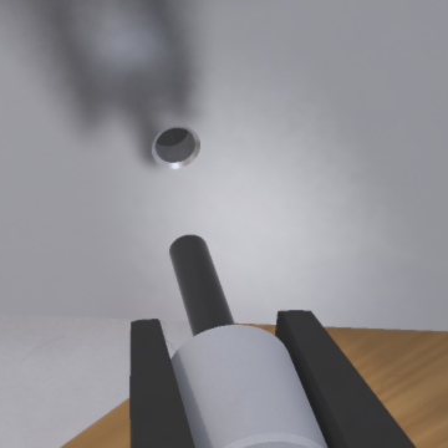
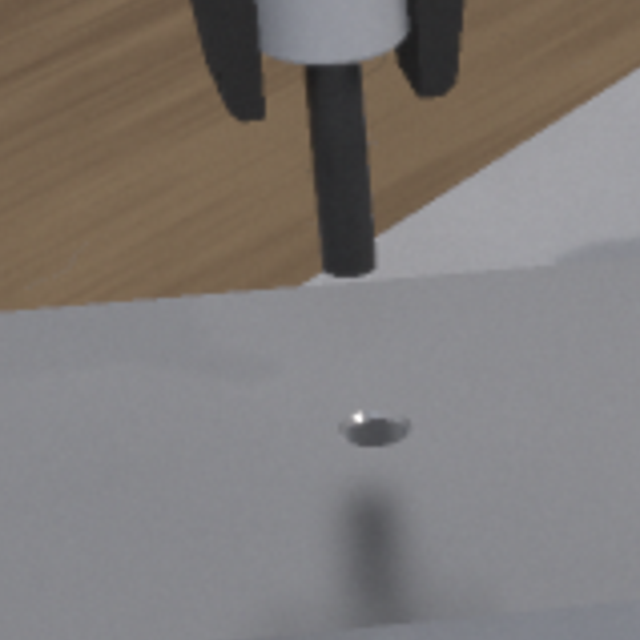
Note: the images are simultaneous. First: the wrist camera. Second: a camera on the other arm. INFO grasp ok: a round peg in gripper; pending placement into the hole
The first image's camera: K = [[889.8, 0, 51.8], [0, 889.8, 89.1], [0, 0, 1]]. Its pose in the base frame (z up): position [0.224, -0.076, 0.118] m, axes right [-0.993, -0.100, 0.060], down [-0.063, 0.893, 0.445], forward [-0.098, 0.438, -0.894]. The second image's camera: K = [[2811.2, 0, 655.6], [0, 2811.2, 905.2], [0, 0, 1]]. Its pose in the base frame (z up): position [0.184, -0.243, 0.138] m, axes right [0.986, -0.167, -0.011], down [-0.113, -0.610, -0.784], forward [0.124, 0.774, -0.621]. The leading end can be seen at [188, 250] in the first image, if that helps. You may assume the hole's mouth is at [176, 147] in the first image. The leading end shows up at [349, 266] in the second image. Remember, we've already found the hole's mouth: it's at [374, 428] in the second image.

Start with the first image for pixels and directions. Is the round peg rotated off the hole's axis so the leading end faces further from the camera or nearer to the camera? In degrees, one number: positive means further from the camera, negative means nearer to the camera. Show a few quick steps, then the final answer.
If it were straight, the round peg would be seen about 39° from end-on
It's seen about 39° from end-on
Its tail end leans 39 - 39 = 0°
=> 0

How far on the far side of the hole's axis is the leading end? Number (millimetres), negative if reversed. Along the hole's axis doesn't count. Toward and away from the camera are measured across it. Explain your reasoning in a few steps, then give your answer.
The first image: leading end at [188, 250], hole at [176, 147]
The second image: leading end at [349, 266], hole at [374, 428]
Let g be the gap along the axis, d the offset away from the first image's camera, and s the offset to the right in the first image
s ≈ -2.8 mm
In the first image it looks 12.8 mm out along the axis: 0.53 g + 0.85 d + 0.02 s = 12.8
In the second image it looks 14.4 mm out along the axis: 0.88 g + 0.42 d - 0.22 s = 14.4
Solving: g = 12.0 mm, d = 7.6 mm
=> 7.6

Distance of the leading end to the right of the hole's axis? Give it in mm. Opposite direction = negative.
-2.8
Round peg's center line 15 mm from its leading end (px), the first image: [214, 332]
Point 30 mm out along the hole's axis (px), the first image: [228, 291]
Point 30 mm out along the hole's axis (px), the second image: [348, 107]
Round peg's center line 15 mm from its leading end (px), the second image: [335, 104]
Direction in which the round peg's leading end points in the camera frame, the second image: [0.01, 0.79, 0.62]
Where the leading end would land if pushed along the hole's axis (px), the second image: [359, 387]
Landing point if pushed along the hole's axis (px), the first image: [171, 197]

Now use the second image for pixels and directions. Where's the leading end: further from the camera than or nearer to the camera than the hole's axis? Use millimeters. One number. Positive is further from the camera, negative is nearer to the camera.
8.0
